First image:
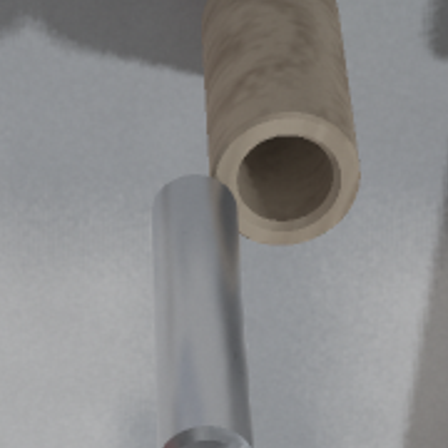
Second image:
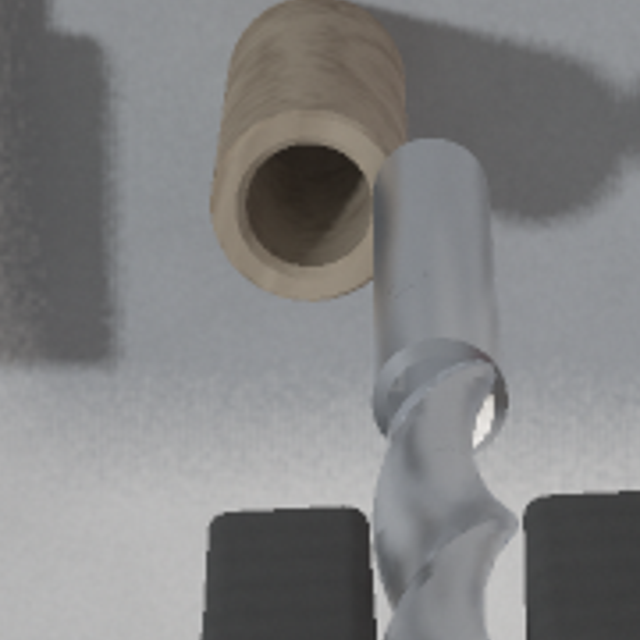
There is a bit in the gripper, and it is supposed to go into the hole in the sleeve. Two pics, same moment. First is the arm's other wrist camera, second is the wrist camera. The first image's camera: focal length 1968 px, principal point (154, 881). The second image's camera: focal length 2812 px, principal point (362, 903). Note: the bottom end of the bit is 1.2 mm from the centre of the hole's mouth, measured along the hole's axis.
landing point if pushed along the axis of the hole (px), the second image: (430, 185)
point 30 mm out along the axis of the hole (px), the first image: (305, 391)
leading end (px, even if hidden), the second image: (430, 190)
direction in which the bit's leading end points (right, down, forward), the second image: [0.00, -0.56, 0.83]
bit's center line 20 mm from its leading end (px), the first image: (200, 343)

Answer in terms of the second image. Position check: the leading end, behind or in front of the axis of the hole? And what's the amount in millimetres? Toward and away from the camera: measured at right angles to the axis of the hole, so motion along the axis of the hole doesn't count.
1.8 mm in front

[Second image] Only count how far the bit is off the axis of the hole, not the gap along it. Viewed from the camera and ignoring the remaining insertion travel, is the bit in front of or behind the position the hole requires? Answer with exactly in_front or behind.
in_front
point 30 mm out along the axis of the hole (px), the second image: (299, 381)
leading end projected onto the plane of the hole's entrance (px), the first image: (193, 200)
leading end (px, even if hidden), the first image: (194, 208)
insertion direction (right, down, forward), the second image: [0.00, -0.56, 0.83]
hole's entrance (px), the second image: (309, 209)
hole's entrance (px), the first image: (285, 183)
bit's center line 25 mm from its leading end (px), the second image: (436, 330)

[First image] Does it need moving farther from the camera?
No.

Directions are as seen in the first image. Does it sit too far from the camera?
Yes.
